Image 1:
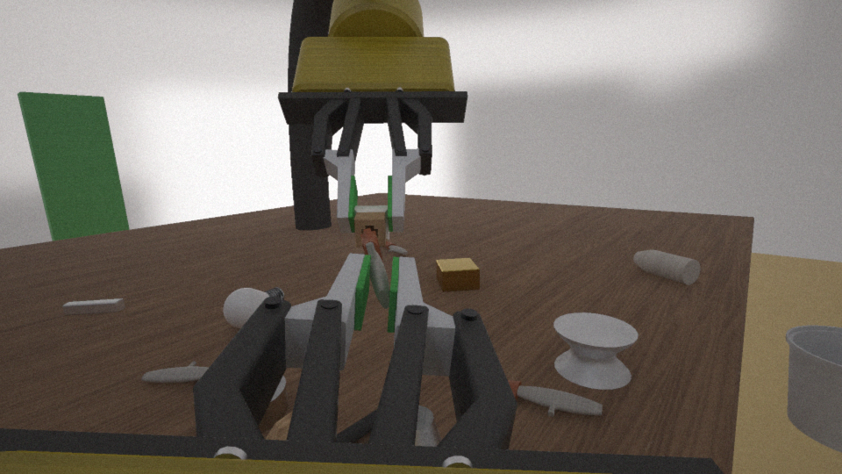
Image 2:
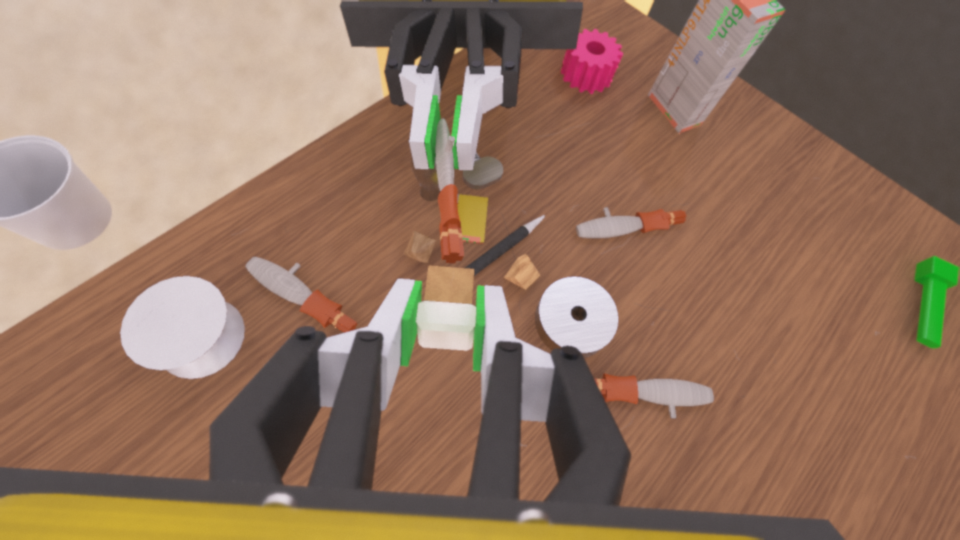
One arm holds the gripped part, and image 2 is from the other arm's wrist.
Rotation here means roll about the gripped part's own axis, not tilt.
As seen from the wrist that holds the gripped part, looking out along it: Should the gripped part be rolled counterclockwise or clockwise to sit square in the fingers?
clockwise
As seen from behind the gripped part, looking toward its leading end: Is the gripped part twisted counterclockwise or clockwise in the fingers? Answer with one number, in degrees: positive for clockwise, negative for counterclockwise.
-18
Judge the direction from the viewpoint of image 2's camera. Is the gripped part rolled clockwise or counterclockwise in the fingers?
clockwise
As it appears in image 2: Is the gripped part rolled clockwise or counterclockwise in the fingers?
clockwise
